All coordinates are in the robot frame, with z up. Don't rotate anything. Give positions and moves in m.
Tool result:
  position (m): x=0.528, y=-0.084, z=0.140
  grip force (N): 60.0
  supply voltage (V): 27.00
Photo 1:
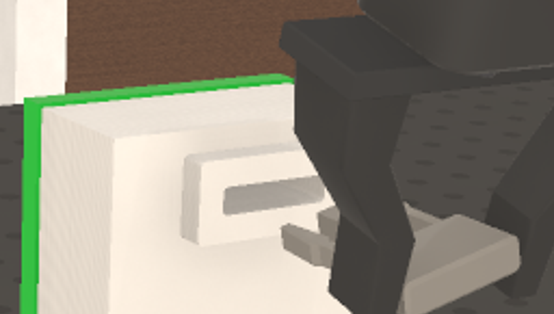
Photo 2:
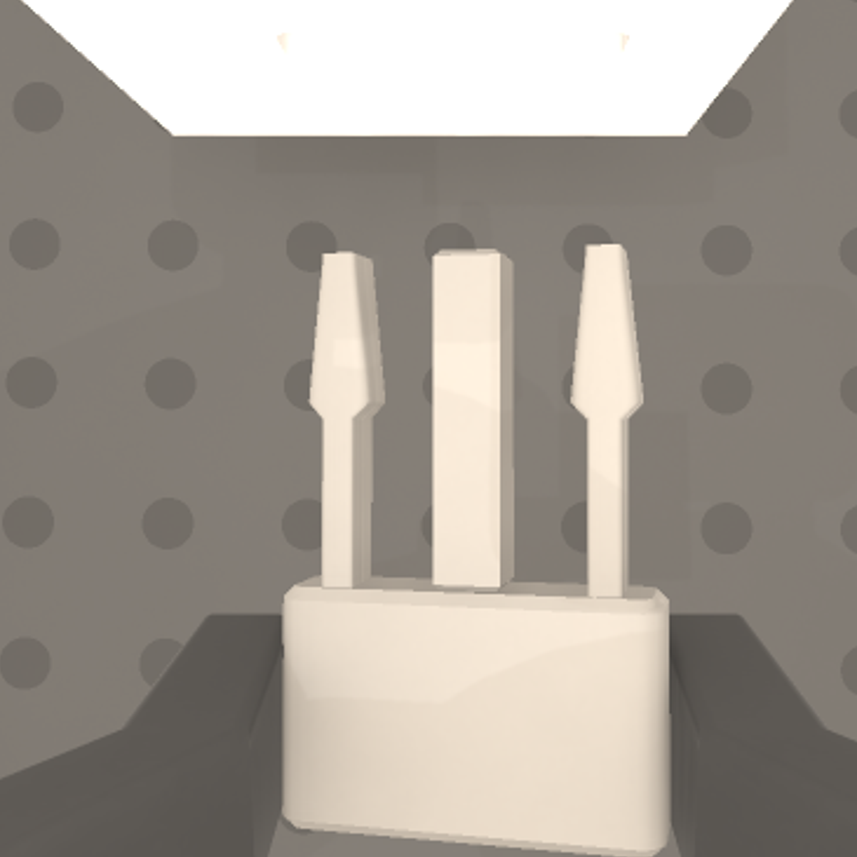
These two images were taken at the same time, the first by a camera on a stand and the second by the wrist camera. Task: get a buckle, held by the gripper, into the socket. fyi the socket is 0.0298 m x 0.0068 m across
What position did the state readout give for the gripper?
x=0.528, y=-0.084, z=0.140
